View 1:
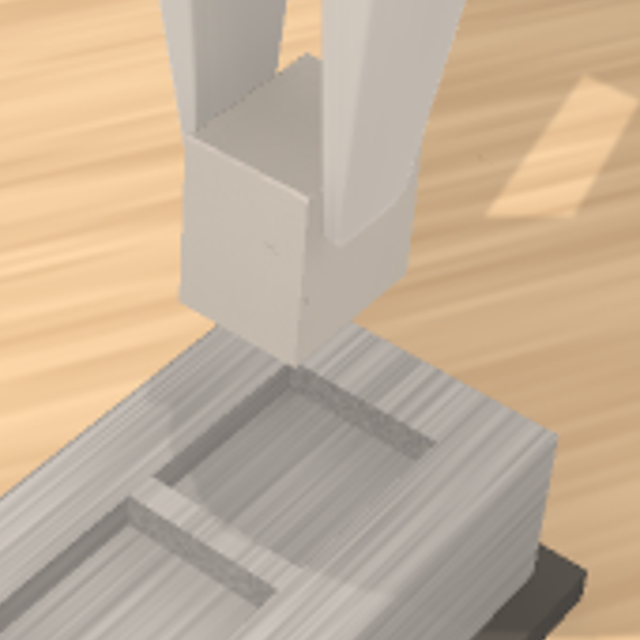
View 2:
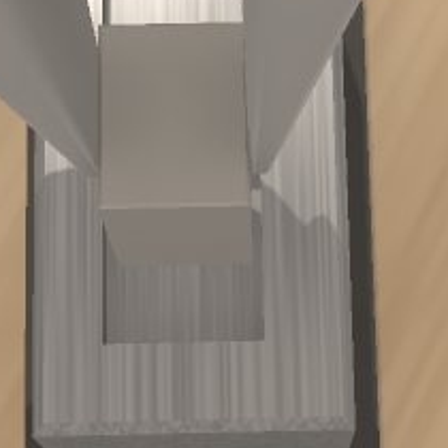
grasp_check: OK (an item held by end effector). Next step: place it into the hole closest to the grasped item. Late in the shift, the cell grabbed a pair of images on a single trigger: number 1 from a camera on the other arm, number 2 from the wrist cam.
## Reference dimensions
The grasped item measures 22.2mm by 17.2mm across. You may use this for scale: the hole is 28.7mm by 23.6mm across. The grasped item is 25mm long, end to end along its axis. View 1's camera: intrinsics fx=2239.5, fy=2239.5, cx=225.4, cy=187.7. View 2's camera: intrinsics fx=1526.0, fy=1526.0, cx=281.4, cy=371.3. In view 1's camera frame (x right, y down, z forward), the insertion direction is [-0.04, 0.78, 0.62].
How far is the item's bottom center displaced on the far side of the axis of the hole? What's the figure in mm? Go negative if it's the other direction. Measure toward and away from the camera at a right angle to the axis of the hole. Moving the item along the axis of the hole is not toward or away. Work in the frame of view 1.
0.5
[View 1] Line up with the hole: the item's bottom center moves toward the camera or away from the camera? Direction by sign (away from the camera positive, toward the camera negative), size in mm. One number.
-0.5
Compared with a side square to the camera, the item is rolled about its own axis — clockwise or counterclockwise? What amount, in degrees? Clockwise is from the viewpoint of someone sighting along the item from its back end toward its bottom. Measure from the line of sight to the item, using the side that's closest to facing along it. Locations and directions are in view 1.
35 degrees clockwise
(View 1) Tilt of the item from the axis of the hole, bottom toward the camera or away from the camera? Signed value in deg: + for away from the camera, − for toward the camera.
0
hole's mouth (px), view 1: (296, 459)
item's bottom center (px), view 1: (294, 290)
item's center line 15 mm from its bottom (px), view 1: (301, 191)
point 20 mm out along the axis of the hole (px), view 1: (306, 342)
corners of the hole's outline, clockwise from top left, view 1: (151, 476), (291, 359), (437, 442), (301, 569)
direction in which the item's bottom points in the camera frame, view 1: [-0.04, 0.78, 0.62]
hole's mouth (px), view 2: (182, 247)
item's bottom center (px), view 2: (185, 183)
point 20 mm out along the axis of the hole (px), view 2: (174, 206)
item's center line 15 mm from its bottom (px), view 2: (178, 143)
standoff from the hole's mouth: 27.7 mm
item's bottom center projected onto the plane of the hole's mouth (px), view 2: (195, 243)
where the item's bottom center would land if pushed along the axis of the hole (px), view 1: (281, 454)
